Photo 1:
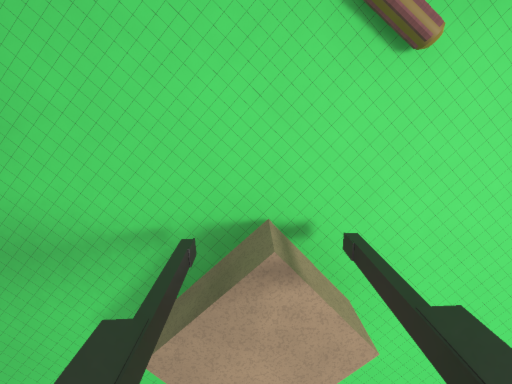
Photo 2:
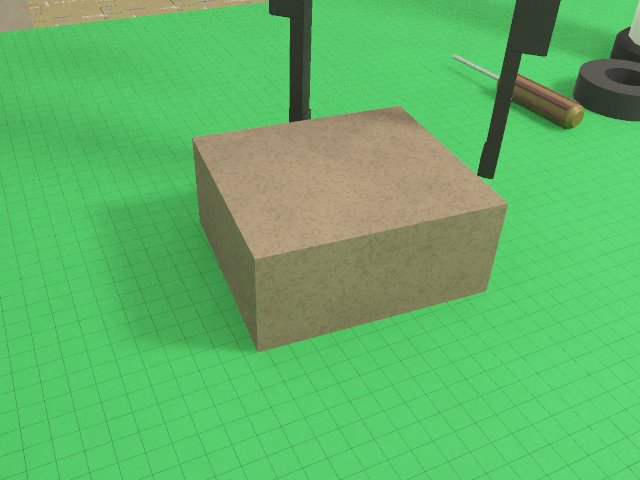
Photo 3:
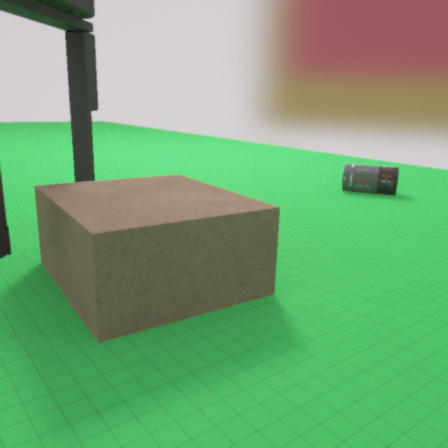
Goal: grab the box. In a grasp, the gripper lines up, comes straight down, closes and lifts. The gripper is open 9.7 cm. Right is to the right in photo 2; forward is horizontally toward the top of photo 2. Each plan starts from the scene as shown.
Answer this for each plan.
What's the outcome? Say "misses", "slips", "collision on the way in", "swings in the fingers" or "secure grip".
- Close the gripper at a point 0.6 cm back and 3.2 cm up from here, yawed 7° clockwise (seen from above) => misses
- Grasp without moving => slips
